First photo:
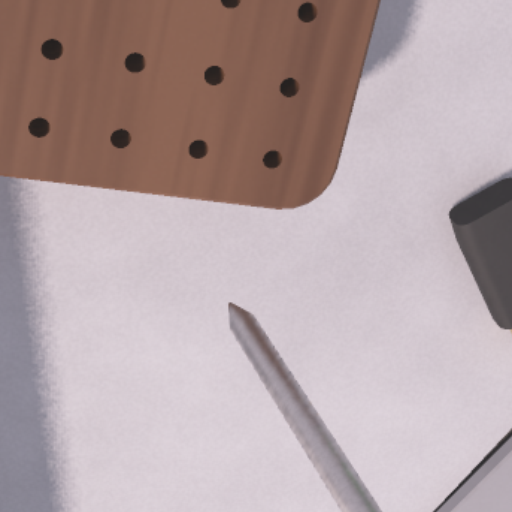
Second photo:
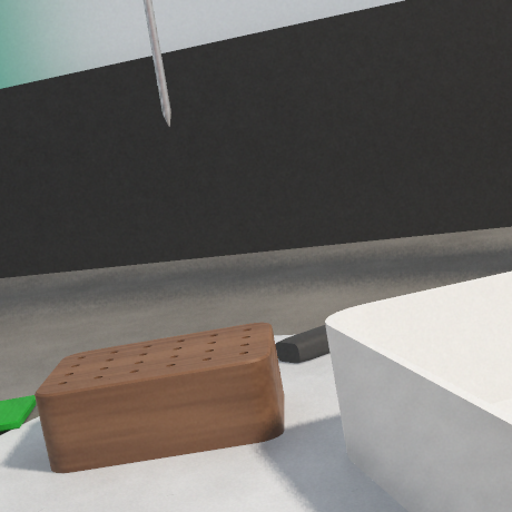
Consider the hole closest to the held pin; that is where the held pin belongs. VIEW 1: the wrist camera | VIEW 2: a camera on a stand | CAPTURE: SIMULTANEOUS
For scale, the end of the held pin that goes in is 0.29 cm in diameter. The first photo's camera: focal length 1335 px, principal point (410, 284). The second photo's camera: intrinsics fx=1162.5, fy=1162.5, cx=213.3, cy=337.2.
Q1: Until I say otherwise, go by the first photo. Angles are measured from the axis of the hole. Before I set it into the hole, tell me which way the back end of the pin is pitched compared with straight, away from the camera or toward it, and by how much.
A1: Away from the camera by 4°
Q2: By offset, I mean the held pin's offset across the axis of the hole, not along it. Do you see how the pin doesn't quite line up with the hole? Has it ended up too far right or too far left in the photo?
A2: It's ended up too far left.
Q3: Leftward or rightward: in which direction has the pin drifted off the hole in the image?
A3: Leftward
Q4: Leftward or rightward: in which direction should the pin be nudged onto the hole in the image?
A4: Rightward
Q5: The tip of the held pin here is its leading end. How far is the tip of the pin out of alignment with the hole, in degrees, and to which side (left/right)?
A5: 4 degrees, left
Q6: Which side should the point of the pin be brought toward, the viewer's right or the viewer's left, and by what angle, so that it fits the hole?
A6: The viewer's right, 4°
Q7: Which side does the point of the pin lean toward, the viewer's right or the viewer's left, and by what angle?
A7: The viewer's left, 4°
